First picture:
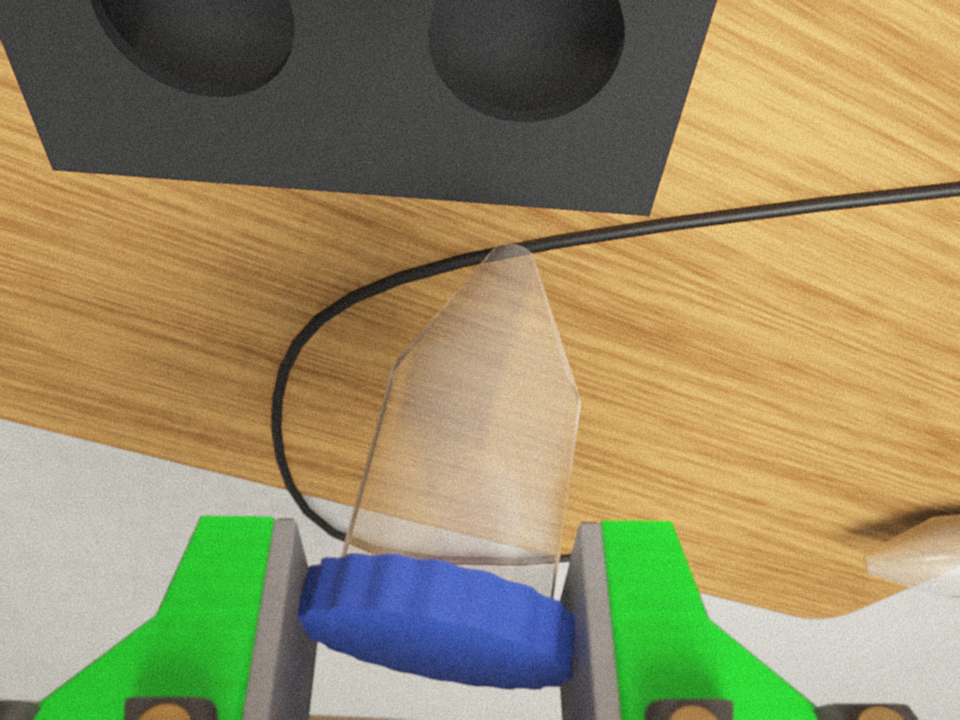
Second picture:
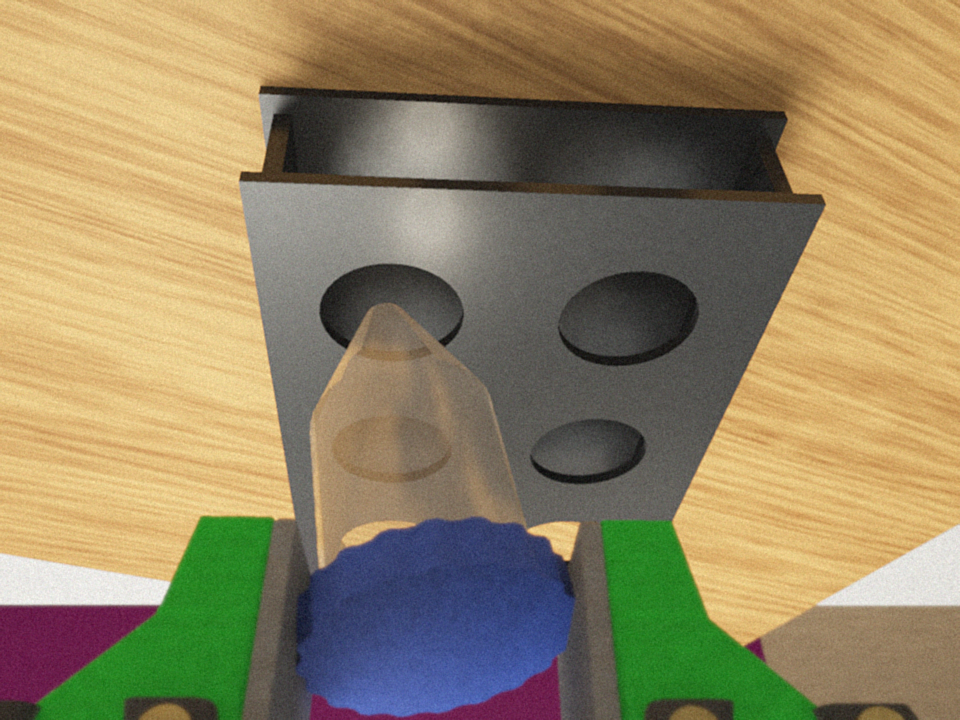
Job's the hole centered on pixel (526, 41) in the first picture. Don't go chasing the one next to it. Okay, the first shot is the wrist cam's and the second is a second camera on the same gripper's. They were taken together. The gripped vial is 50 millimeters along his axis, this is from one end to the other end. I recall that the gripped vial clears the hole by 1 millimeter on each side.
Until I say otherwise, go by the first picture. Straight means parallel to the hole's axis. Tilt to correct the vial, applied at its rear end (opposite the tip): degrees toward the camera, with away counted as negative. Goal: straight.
6°
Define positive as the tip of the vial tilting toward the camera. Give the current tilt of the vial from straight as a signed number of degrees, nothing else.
6
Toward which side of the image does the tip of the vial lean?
Right
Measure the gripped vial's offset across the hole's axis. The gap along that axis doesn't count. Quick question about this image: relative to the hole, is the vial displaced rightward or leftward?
It's displaced leftward.
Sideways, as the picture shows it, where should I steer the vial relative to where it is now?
Further right
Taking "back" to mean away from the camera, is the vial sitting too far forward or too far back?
too far back
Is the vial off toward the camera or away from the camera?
away from the camera
